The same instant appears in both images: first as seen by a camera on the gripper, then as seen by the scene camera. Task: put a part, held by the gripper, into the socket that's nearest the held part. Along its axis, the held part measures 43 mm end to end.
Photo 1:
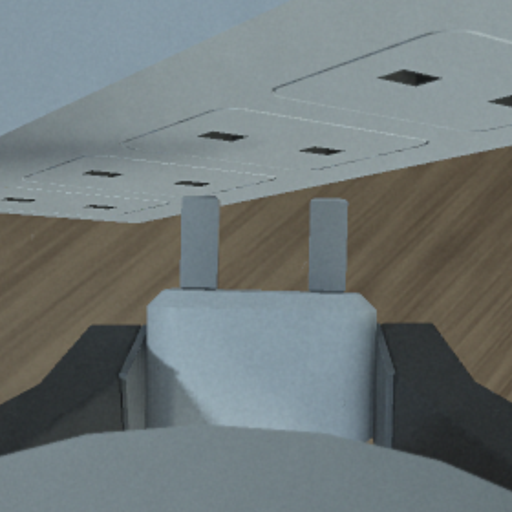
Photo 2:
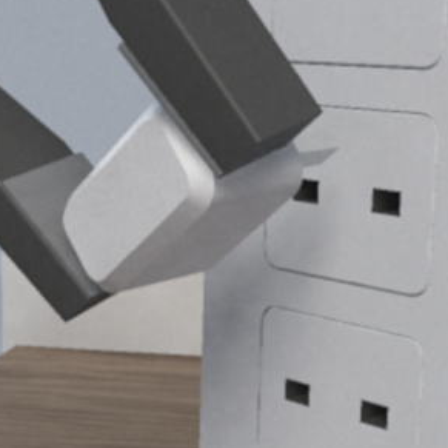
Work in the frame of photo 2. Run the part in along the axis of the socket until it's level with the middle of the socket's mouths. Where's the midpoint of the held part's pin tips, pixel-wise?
(328, 175)

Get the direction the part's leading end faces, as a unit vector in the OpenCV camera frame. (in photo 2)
[0.55, -0.19, 0.81]

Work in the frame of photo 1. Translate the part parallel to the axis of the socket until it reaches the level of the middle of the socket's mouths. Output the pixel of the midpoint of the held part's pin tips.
(264, 137)

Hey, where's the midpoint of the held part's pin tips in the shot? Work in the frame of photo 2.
(293, 177)

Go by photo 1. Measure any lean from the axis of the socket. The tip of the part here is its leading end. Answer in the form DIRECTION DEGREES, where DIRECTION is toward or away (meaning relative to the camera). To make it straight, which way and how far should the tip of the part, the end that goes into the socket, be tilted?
away 4.5

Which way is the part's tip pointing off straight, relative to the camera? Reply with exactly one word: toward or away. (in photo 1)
toward

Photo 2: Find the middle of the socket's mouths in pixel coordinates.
(344, 196)

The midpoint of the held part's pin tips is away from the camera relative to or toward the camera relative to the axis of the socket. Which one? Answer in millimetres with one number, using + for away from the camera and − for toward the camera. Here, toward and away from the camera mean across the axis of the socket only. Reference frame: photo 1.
-6

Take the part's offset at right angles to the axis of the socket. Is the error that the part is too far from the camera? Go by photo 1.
No

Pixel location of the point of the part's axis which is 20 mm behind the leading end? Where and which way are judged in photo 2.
(221, 188)

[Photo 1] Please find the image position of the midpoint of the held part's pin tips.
(265, 197)

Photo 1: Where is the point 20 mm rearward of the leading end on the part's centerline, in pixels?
(262, 313)

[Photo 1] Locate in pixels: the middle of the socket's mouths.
(273, 144)

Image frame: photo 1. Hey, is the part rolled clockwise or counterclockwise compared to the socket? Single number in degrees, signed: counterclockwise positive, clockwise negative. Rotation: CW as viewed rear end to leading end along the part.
37.6

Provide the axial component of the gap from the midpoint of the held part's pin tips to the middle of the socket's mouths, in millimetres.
10

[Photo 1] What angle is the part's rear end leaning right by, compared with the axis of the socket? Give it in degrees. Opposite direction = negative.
-1.7

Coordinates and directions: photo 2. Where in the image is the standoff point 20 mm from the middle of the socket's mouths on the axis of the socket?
(277, 200)
